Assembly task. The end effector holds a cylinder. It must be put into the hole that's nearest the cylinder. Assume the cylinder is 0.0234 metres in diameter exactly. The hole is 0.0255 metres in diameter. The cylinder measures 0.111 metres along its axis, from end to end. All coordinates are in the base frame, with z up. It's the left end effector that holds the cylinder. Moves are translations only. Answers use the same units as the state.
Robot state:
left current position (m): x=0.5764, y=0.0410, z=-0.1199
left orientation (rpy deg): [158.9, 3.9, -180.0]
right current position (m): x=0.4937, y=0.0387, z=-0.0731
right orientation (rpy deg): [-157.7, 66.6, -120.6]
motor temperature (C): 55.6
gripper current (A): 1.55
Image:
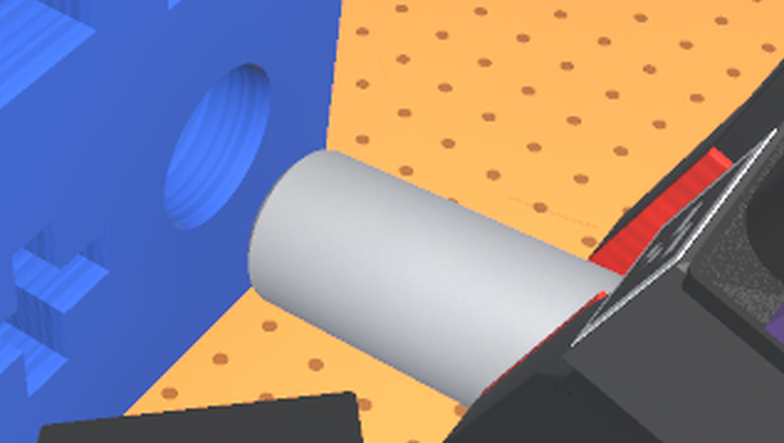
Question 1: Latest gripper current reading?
1.55 A
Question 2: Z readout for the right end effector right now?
-0.0731
